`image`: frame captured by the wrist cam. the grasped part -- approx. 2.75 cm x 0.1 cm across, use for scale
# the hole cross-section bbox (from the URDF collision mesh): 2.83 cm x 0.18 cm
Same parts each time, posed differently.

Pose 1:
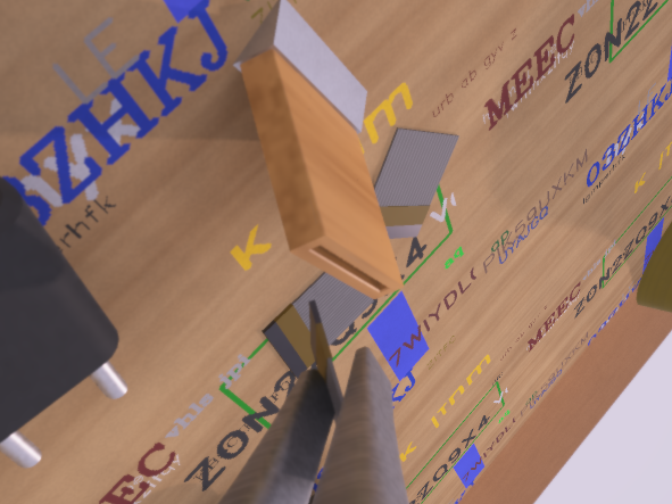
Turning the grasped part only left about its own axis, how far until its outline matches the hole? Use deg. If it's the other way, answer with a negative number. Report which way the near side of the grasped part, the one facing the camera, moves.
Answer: 28

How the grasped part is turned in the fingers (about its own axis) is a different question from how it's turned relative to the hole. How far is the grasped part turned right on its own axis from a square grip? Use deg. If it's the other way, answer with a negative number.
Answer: 28

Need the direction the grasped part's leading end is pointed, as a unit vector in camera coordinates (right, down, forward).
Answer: [-0.32, -0.93, 0.17]

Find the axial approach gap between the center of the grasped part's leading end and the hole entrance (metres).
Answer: 0.009

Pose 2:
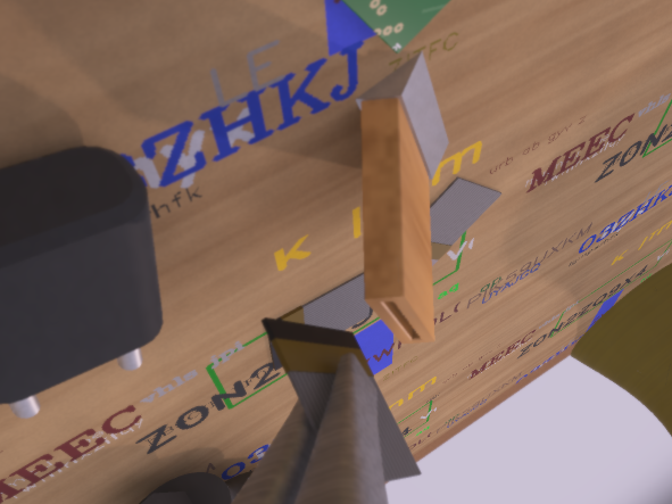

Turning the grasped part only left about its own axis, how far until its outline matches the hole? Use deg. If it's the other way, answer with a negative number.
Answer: -17

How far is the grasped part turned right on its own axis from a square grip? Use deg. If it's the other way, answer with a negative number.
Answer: -6

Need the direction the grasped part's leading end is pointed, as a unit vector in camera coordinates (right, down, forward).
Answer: [-0.46, -0.86, 0.21]

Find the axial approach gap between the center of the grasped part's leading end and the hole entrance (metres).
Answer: 0.003

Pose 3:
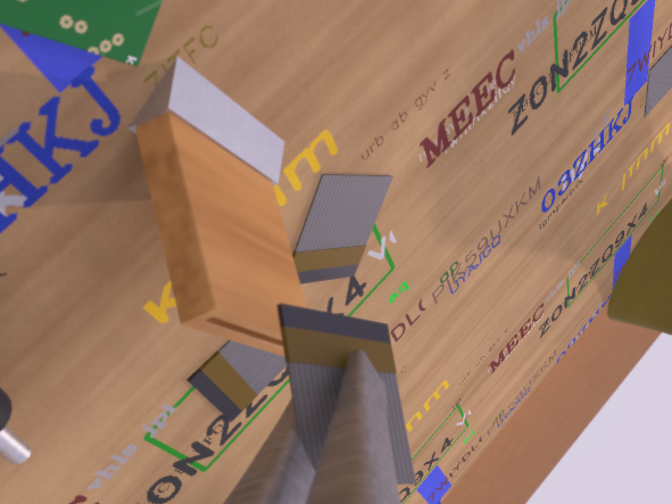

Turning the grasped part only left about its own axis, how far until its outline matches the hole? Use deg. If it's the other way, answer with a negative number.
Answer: -15

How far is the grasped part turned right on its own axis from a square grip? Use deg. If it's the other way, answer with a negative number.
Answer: -15

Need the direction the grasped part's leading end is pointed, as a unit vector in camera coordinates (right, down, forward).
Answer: [-0.21, -0.95, 0.21]

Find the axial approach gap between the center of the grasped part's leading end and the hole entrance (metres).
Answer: 0.002

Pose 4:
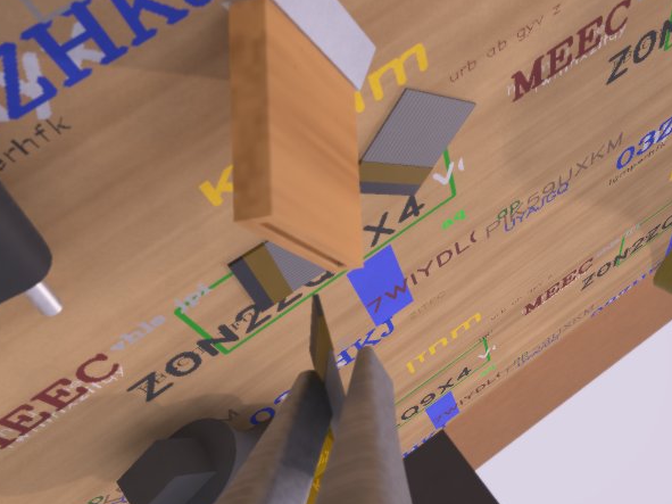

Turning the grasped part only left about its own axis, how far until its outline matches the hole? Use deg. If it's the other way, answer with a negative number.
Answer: 31

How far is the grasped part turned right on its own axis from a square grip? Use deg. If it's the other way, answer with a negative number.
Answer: 31

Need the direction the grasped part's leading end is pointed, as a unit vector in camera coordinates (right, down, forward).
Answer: [-0.31, -0.92, 0.24]

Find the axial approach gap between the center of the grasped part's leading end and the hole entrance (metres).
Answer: 0.014

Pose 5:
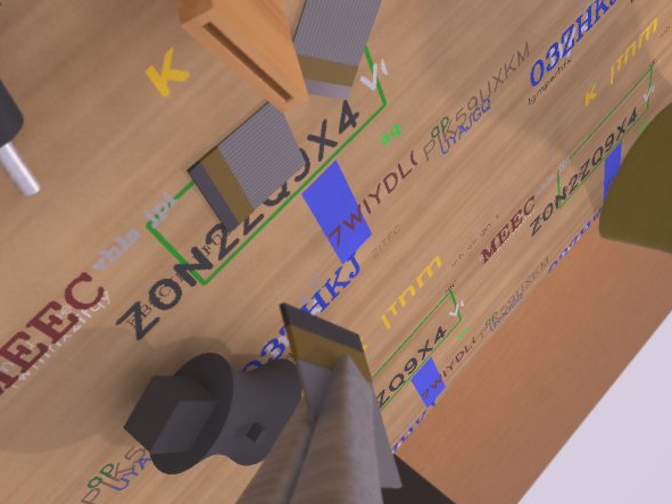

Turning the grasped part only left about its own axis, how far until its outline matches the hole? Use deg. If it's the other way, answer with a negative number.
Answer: 0

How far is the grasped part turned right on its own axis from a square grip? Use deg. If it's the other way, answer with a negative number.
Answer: 0

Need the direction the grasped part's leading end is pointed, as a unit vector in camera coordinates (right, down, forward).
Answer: [-0.31, -0.92, 0.24]

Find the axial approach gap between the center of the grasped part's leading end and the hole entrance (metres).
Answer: 0.055

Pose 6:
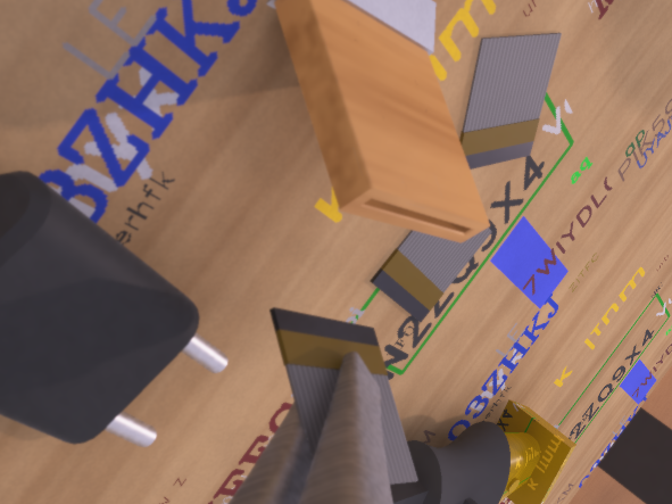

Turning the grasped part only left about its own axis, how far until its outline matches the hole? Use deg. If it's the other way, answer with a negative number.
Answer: 5

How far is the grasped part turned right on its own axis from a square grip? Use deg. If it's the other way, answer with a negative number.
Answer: -12

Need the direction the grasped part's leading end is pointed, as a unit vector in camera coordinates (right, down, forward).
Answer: [-0.31, -0.92, 0.24]

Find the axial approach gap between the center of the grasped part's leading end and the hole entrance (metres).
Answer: 0.007

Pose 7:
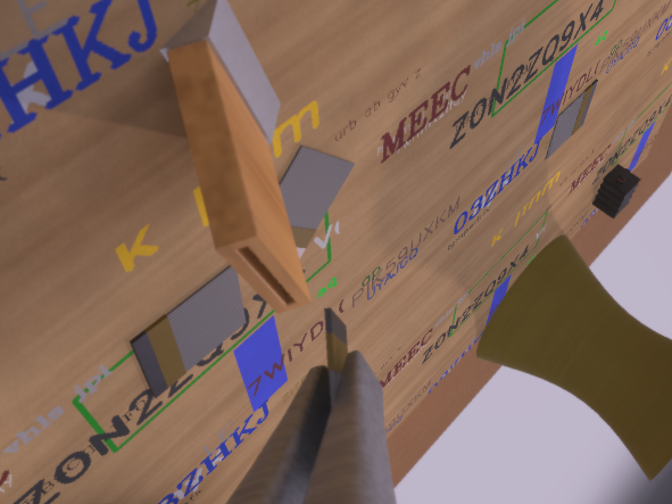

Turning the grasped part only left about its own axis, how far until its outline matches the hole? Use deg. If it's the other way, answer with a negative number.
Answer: 5

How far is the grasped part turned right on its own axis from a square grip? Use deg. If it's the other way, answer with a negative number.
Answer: 19

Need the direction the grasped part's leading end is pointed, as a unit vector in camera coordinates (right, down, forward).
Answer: [-0.07, -1.00, 0.05]

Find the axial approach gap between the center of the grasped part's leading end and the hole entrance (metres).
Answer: 0.011

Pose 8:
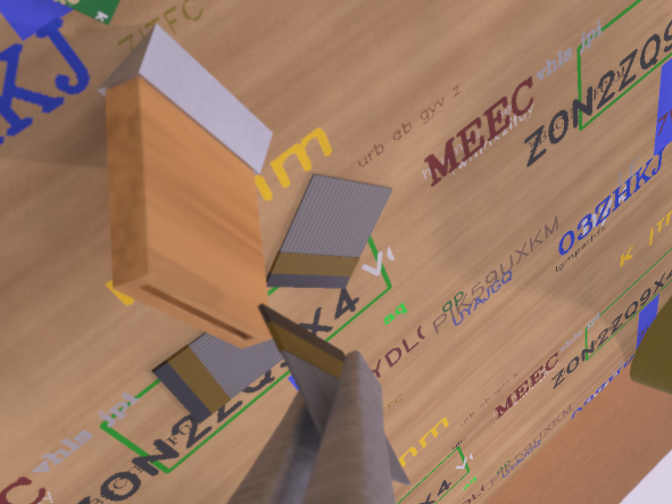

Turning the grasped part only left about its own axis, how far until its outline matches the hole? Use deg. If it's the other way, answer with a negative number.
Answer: 0

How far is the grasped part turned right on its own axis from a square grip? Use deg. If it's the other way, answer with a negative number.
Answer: 0

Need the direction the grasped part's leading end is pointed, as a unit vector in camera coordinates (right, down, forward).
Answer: [-0.49, -0.78, 0.40]

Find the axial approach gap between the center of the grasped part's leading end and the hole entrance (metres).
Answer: 0.003
